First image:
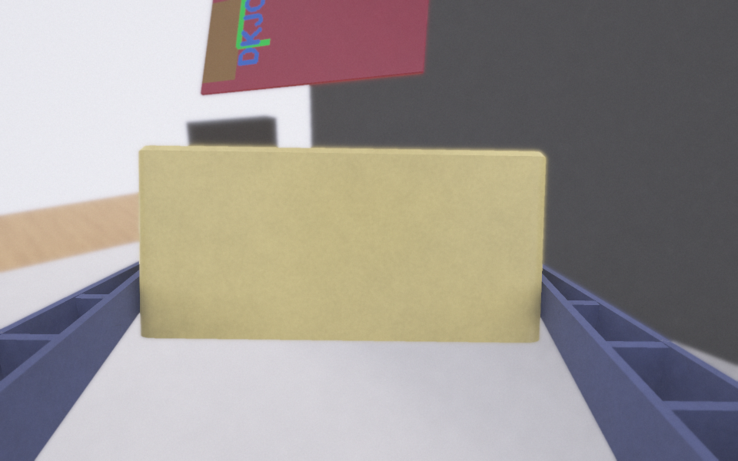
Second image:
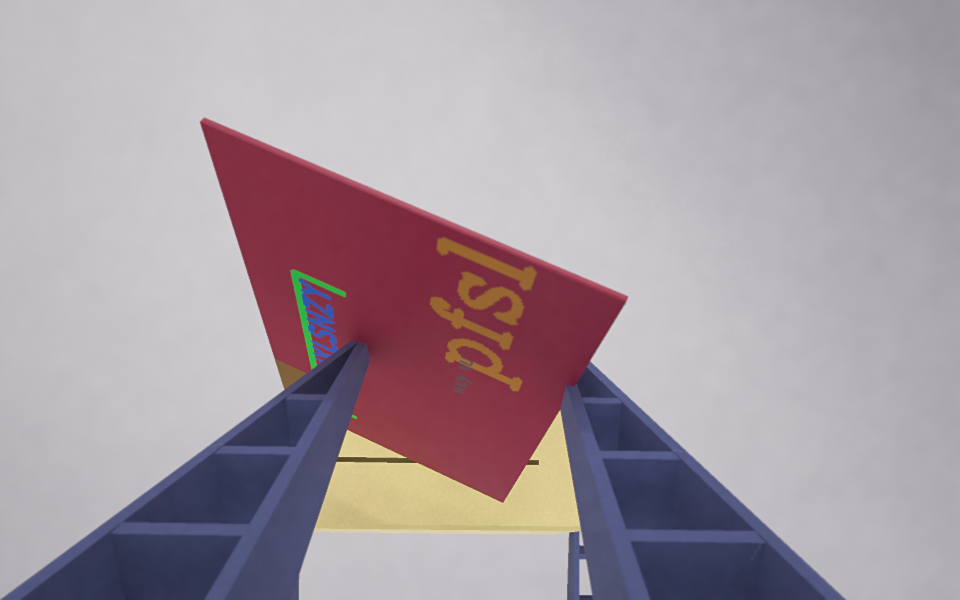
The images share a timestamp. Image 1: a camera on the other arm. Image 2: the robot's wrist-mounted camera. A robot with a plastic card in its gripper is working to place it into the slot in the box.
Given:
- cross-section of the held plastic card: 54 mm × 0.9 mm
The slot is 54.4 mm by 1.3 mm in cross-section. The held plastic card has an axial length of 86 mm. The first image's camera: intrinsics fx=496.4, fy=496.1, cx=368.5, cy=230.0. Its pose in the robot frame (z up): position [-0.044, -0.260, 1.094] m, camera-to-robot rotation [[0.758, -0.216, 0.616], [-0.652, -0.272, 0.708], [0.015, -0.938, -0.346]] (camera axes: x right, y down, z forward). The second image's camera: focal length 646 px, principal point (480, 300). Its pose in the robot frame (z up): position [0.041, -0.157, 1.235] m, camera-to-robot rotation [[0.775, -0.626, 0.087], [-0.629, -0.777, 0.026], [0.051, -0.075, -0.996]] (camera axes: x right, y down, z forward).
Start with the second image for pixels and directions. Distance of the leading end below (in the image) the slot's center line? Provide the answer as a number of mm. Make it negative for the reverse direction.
-0.4

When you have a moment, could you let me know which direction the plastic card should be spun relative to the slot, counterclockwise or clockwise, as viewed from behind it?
Counterclockwise

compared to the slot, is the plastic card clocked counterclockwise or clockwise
clockwise

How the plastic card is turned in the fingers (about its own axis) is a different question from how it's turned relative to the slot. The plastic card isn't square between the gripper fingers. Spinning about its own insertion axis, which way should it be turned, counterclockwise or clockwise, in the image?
counterclockwise

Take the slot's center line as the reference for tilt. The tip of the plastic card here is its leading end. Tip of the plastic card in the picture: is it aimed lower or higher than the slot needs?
lower

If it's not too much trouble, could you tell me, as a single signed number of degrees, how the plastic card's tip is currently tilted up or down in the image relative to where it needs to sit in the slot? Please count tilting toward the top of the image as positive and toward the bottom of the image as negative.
-10°

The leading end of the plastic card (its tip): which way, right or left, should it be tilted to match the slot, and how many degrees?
Right, 4°

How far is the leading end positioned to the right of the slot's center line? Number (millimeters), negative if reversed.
-7.8

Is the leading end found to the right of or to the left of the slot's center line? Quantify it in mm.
7.8 mm left
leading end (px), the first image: (300, 85)
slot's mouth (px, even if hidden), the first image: (336, 155)
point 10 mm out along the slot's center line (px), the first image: (337, 108)
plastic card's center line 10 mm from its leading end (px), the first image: (305, 41)
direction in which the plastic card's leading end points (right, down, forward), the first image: [-0.08, 0.99, -0.12]
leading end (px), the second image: (394, 450)
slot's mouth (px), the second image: (430, 460)
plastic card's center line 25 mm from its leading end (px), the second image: (396, 408)
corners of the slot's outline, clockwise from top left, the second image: (323, 456), (534, 459), (534, 465), (323, 461)
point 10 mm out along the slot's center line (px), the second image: (429, 455)
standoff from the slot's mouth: 14.6 mm
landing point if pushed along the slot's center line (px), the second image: (398, 458)
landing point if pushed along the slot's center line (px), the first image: (300, 154)

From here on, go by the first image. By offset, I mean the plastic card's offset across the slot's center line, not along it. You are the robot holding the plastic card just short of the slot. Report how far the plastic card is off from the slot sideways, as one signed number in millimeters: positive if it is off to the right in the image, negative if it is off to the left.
-7.8 mm

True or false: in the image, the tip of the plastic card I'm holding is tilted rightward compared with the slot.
False

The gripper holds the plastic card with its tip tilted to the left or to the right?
The tip is tilted to the left.

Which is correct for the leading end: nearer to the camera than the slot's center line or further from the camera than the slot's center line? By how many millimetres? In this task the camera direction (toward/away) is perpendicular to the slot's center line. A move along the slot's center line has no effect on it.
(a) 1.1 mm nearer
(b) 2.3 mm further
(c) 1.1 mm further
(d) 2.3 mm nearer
c

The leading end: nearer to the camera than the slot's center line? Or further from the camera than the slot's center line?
further
